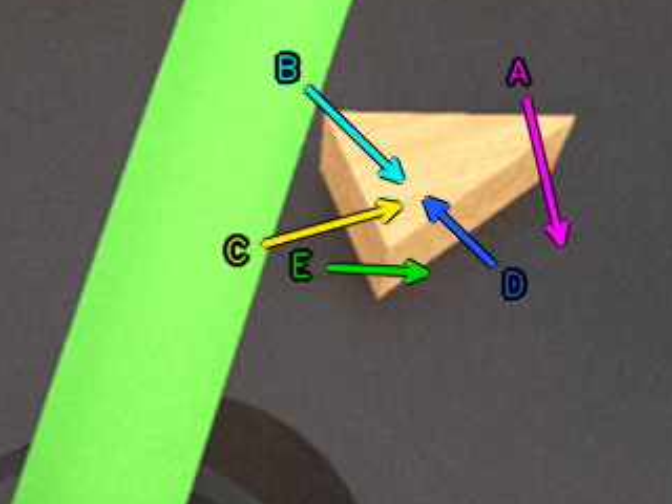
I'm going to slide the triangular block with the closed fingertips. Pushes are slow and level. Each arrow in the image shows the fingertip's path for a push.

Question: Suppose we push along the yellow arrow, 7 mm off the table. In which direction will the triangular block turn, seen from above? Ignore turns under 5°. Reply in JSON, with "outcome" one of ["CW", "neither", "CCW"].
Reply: {"outcome": "neither"}
